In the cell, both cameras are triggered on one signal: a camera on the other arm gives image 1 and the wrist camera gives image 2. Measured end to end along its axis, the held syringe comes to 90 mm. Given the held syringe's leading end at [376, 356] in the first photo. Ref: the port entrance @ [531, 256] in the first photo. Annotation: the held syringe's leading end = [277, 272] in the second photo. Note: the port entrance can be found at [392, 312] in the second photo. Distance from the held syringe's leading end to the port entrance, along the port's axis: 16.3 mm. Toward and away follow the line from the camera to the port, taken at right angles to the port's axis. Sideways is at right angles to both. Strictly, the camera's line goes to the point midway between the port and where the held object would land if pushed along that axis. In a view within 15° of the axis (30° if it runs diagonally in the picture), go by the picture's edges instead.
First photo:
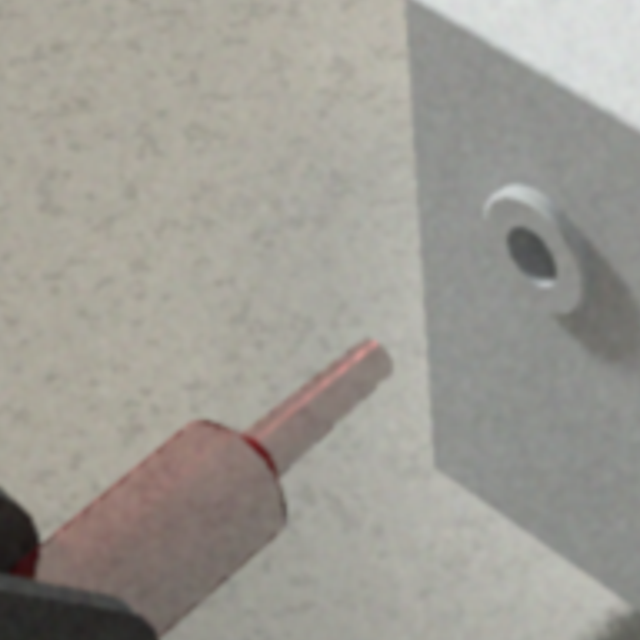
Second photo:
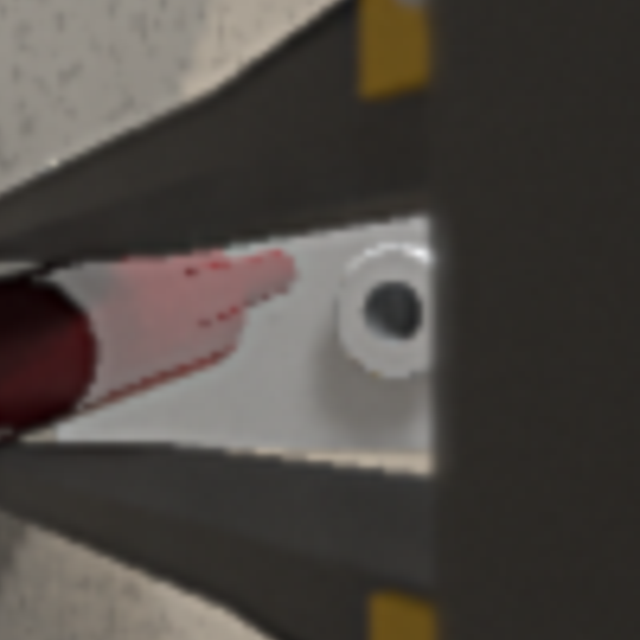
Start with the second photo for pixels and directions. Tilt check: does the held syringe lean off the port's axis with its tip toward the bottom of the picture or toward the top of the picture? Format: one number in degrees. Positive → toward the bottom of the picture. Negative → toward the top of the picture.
-6
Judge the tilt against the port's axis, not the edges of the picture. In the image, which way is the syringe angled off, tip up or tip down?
Tip up
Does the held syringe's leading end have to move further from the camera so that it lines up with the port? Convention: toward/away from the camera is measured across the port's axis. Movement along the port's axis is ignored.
No
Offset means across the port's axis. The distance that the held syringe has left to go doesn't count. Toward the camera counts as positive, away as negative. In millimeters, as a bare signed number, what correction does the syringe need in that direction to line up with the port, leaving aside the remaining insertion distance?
4.8
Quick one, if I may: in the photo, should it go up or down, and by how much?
Down, 5.4 mm
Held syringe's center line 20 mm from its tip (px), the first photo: [232, 479]
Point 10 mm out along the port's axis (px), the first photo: [458, 308]
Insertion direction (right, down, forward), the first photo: [0.66, -0.46, 0.60]
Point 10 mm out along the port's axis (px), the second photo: [353, 317]
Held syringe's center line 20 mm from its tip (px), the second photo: [182, 301]
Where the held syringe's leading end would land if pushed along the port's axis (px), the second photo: [345, 266]
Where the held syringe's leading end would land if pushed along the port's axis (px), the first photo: [496, 272]
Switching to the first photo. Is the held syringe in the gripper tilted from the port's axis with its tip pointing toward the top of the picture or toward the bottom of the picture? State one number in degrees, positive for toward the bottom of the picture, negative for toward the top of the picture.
-4
